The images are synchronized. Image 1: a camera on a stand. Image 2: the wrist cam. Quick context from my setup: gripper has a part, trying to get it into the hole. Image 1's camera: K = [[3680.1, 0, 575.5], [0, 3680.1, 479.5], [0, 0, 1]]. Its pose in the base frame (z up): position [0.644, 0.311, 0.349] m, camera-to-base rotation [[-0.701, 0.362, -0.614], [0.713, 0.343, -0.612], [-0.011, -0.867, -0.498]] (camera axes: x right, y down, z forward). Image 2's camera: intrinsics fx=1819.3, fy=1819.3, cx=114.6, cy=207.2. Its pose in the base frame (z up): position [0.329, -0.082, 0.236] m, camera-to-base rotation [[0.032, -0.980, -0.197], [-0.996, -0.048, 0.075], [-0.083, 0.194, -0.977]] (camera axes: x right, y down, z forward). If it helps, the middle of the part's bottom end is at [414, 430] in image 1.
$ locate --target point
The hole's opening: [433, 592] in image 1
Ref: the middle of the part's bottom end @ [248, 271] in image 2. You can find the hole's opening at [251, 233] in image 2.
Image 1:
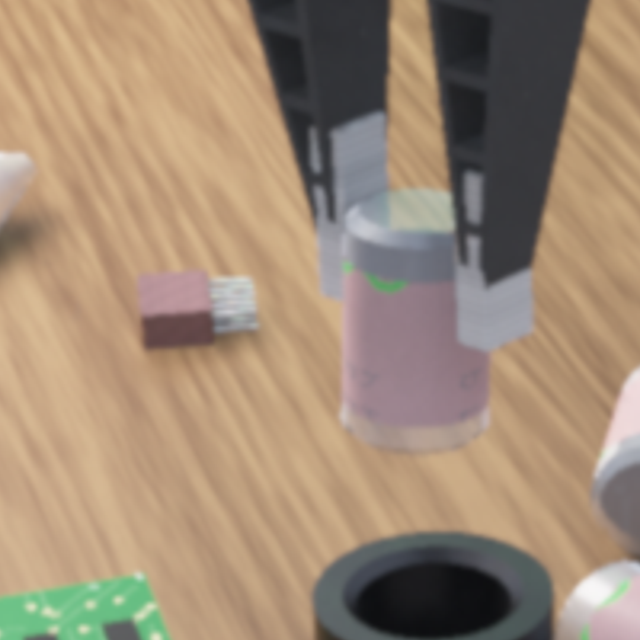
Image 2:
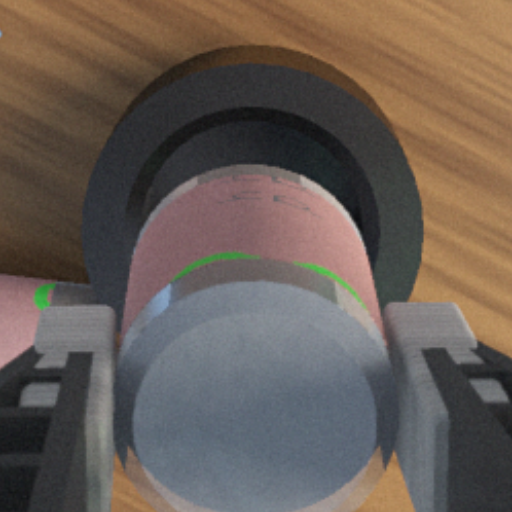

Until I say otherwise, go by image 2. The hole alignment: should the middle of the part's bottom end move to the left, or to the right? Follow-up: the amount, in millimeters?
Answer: Left, 0.1 mm
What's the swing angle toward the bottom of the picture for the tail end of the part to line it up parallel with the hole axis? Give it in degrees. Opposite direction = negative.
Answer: -6
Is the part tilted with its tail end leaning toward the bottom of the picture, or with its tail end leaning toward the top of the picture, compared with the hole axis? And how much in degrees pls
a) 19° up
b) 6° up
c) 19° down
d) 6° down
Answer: d
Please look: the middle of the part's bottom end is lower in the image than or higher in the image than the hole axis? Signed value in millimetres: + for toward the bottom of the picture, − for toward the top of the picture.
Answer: -2.9
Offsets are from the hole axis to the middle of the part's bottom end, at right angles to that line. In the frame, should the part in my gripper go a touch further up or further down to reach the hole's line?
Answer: down
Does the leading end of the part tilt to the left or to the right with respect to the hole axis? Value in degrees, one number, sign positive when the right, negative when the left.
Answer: -1
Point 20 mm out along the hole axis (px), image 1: [429, 490]
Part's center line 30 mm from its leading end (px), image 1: [419, 260]
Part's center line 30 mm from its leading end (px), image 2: [252, 385]
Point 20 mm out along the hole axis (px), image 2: [249, 271]
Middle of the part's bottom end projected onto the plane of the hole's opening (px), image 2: [252, 209]
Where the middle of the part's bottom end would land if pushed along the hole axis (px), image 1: [420, 599]
